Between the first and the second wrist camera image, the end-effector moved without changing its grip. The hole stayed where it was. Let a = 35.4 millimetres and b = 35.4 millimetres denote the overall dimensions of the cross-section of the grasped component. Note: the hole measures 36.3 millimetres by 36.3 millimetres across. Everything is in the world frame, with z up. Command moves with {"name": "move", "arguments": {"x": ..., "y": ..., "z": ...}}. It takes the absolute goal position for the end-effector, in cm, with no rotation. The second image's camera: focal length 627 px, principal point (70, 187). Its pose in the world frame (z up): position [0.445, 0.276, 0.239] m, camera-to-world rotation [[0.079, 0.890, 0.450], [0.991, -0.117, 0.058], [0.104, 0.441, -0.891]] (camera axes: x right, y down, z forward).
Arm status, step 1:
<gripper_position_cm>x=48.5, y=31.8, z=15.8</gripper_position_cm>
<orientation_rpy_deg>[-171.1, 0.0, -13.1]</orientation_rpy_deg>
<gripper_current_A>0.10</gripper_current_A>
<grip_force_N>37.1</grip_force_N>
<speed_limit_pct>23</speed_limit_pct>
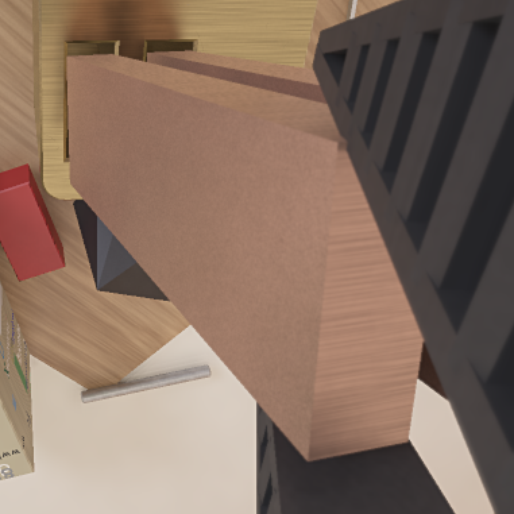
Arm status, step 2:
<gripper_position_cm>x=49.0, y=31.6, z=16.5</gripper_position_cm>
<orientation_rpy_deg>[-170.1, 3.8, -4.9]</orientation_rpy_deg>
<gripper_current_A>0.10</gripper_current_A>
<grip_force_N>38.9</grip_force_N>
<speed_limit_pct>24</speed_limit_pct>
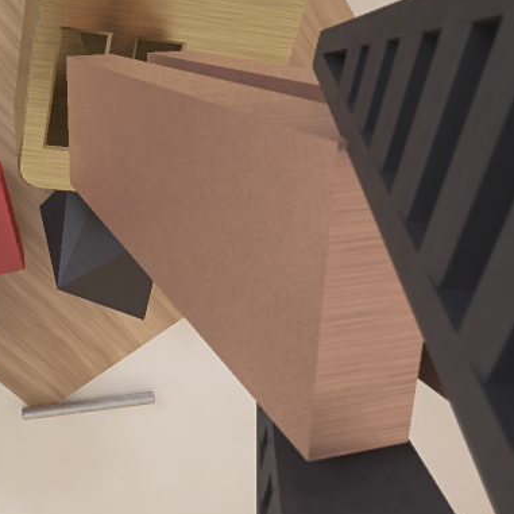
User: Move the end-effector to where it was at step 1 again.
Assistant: {"name": "move", "arguments": {"x": 48.5, "y": 31.8, "z": 15.8}}
